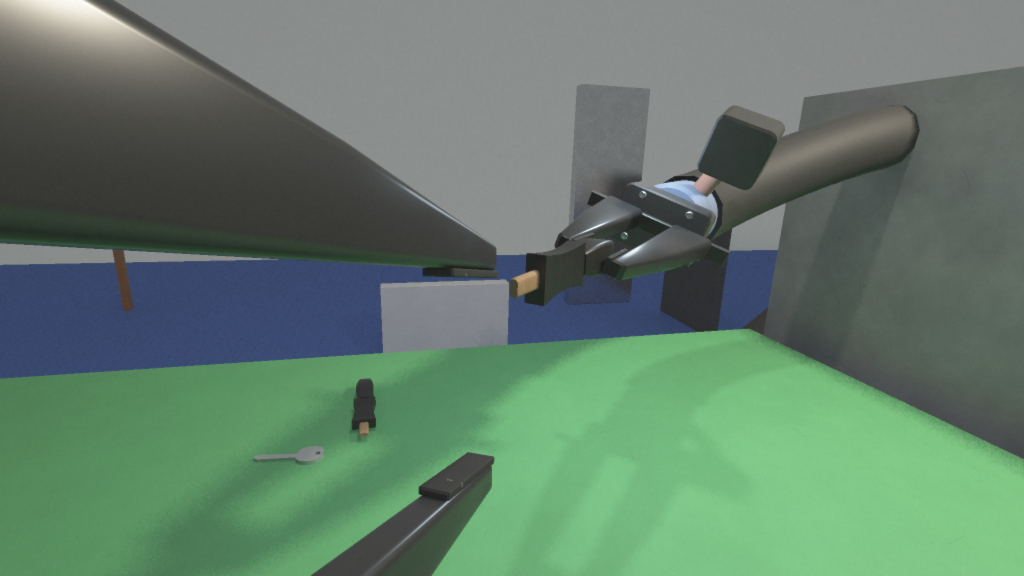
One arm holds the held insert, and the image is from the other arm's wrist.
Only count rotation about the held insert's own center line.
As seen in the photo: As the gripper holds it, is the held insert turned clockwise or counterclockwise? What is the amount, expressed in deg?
Counterclockwise, 19.4 degrees
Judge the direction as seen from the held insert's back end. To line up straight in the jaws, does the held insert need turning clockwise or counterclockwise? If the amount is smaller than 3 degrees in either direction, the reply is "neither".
Counterclockwise
